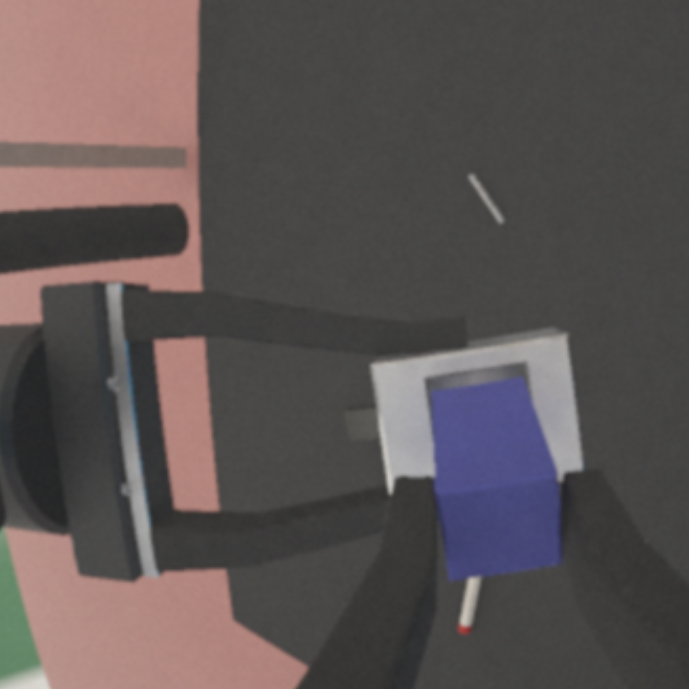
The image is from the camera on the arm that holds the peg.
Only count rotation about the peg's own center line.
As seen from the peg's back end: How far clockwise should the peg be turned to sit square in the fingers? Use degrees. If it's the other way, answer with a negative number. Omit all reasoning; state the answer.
+9

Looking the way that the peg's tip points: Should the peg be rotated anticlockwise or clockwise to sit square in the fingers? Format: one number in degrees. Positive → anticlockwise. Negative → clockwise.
-9

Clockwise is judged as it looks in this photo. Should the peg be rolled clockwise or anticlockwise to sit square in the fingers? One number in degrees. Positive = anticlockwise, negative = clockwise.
-9

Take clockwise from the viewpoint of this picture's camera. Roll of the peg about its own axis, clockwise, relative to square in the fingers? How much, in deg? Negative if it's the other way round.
-9
